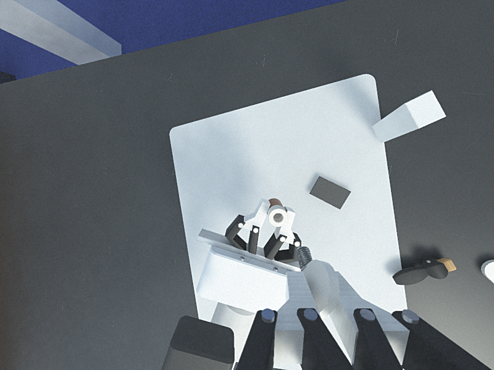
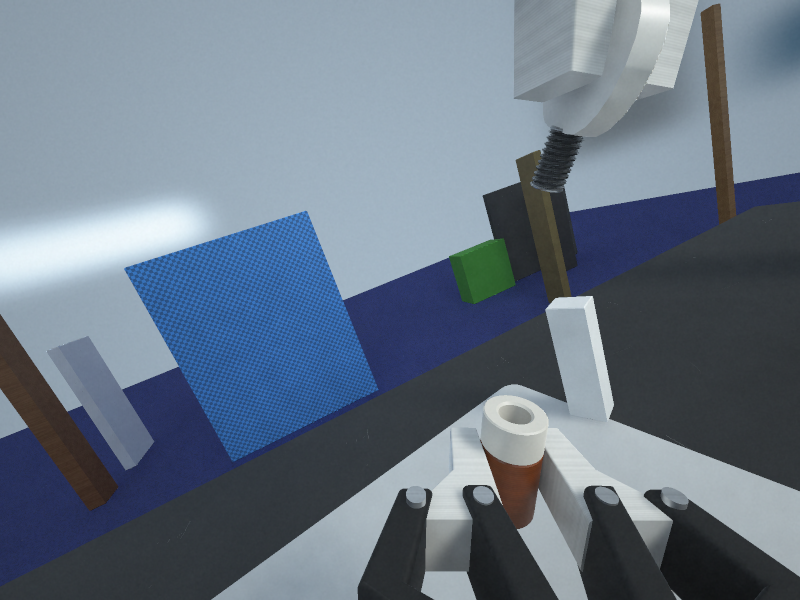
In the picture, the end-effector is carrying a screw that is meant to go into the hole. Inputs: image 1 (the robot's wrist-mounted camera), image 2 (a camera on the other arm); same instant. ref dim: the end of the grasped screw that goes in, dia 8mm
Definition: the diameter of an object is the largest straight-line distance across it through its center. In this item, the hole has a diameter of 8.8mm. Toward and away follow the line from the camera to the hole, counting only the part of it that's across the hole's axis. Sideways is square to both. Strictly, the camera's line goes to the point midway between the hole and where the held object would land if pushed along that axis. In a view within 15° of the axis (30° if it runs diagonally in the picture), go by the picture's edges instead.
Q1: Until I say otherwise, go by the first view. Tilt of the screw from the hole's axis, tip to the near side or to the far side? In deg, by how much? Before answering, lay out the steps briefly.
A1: Tip at (302, 250)
30 mm back along its center line: (317, 305)
If it were straight, that would be at (321, 288)
The difference has a component of 18.6 px to the far side
At about 1.91 px/mm, that's 18.6 / 1.91 = 9.7 mm
Its back end leans asin(9.7 / 30) = 19° that way, so its tip points to the near side
Final answer: Near side, 19°
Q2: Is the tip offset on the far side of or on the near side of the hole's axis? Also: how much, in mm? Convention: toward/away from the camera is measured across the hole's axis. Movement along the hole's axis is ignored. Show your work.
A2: The first view: tip at (302, 250), hole at (278, 217)
The second view: tip at (546, 187), hole at (514, 412)
Let g be the gap along the axis, d the offset away from the first view's camera, and s the offset to the right in the first view
s ≈ 6.4 mm
In the first view it looks 22.2 mm out along the axis: 0.4 g + 0.91 d - 0.04 s = 22.2
In the second view it looks 53.1 mm out along the axis: 0.82 g - 0.22 d + 0.52 s = 53.1
Solving: g = 60.2 mm, d = -1.8 mm
Final answer: Near side, 1.8 mm
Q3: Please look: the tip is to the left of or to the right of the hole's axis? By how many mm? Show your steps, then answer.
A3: Tip at (302, 250), hole at (278, 217)
Gap along the axis ≈ 59.8 mm
Pushed straight in, it lands at (284, 213)
Its miss has a component of 7.2 px right
Scale that way ≈ 1.13 px/mm
Offset = 7.2 / 1.13 = 6.4 mm
Final answer: Right, 6.4 mm
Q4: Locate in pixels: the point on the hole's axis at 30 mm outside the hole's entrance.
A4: (284, 233)
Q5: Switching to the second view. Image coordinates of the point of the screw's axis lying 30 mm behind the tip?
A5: (609, 24)
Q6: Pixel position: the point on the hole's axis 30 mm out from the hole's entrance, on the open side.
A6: (527, 311)
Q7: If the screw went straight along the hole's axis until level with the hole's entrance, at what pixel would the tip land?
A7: (519, 400)
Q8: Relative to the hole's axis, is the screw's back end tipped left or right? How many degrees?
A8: Right, 14°
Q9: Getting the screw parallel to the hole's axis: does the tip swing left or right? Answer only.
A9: Right
